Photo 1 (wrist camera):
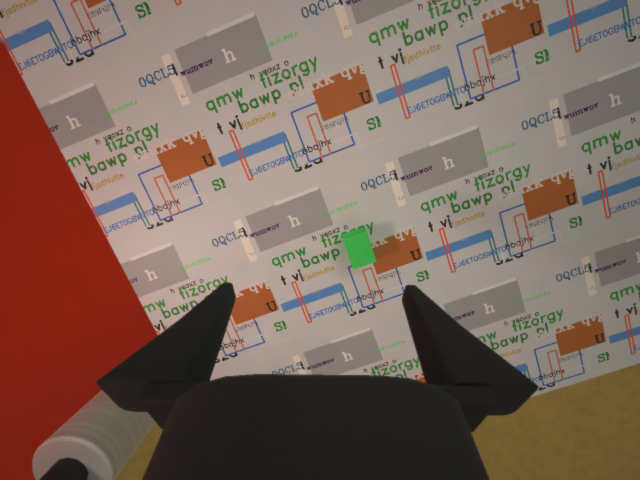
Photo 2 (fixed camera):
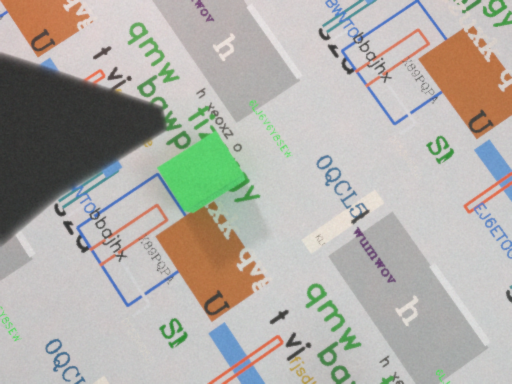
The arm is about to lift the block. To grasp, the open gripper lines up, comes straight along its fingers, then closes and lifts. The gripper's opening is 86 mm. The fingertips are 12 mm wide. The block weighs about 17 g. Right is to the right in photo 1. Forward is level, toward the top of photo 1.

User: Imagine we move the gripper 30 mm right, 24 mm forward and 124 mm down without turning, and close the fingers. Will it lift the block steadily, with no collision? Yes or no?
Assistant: No

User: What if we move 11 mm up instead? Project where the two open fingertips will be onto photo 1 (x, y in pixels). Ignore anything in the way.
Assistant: (226, 299) and (411, 301)

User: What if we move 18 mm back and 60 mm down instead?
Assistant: (261, 284) and (376, 285)

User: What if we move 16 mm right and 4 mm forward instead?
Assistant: (266, 282) and (436, 284)

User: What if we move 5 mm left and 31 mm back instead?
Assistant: (227, 346) and (390, 348)

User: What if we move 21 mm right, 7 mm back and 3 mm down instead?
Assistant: (277, 301) and (441, 303)

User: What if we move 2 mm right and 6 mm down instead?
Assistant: (240, 286) and (403, 288)

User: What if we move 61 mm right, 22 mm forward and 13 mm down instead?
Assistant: (352, 243) and (511, 244)

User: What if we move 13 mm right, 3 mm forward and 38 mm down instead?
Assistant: (272, 264) and (405, 265)
